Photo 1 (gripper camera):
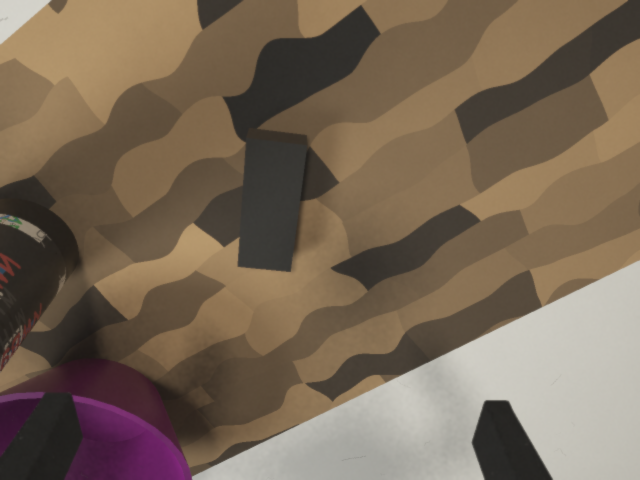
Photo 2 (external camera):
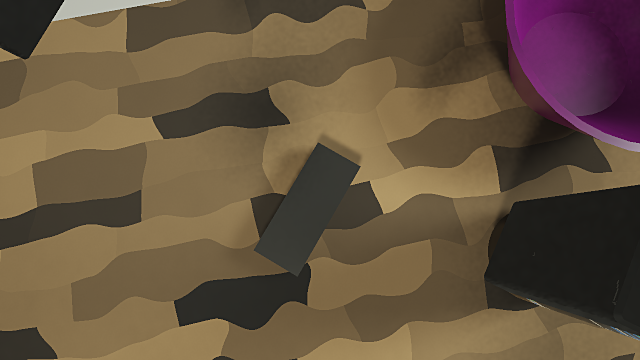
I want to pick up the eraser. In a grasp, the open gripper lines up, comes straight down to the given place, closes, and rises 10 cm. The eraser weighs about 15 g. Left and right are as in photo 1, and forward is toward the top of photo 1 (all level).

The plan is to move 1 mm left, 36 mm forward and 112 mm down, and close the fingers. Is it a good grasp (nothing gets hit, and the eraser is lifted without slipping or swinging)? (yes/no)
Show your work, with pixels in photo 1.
Open fingertips: (161, 131) and (404, 143)
Their height above the table: 5 mm
Way in: clear.
The fingers overlap it by 8 mm from their tips.
Width at the pads: 24 mm
Once gripped, the pads press on it head-on.
Weight: about 15 g
Center of mass: (270, 203), 28 mm horizontally from the middle of where it's gripped
The pads can hold that.
Answer: yes

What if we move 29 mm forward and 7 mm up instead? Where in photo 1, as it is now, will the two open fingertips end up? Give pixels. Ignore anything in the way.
(31, 343) and (507, 354)

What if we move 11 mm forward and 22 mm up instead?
(21, 464) and (517, 469)

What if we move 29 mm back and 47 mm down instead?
(149, 368) and (425, 373)

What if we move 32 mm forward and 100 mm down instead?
(159, 151) and (412, 162)

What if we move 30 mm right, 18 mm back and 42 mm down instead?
(230, 350) and (518, 357)

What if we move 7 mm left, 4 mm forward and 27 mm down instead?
(86, 331) and (427, 340)
